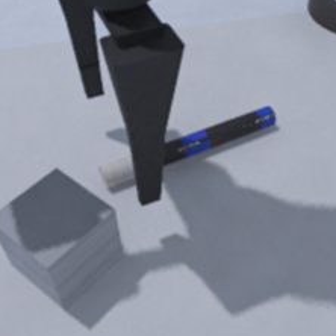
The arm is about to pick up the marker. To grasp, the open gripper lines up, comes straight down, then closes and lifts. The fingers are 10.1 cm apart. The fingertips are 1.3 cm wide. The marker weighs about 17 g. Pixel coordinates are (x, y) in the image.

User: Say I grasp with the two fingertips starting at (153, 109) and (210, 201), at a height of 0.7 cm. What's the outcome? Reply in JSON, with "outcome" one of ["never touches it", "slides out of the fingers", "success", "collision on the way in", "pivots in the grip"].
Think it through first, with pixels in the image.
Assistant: Way in: clear.
The fingers overlap it by 0.9 cm from their tips.
Width at the pads: 1.6 cm
Once gripped, the pads press on it head-on.
Weight: about 17 g
Center of mass: (191, 144), 1.1 cm horizontally from the middle of where it's gripped
The pads can hold that.
Answer: {"outcome": "success"}
